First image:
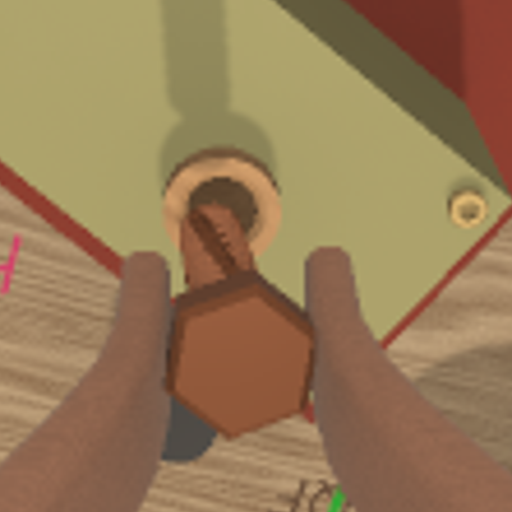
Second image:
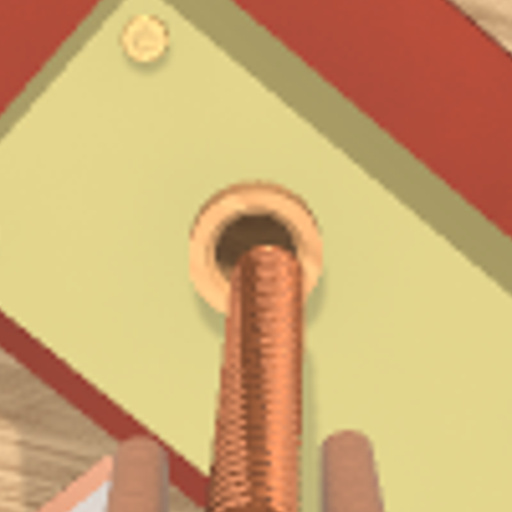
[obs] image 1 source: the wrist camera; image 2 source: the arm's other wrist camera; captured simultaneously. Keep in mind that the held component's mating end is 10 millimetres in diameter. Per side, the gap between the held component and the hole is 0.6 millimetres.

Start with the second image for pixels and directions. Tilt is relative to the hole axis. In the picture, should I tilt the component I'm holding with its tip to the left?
Yes
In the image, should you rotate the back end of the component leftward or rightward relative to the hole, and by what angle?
Rightward, 4°
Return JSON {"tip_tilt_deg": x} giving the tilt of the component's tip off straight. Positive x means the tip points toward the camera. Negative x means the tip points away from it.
{"tip_tilt_deg": 11}
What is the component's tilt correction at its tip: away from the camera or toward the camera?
The tip needs 11° away from the camera.
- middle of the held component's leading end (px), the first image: (211, 234)
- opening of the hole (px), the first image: (221, 213)
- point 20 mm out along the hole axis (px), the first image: (222, 266)
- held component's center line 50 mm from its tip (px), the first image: (232, 322)
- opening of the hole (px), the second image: (255, 256)
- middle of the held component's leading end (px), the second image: (268, 276)
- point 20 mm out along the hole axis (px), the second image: (258, 305)
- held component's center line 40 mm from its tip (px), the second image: (256, 458)
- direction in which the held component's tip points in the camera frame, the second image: [0.00, -0.33, 0.94]
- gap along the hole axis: 8.6 mm
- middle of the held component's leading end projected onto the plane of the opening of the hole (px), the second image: (267, 256)
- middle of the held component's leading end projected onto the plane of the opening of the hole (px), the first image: (211, 213)
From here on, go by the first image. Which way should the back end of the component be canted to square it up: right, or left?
It should be canted left.
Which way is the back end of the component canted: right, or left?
It's canted right.
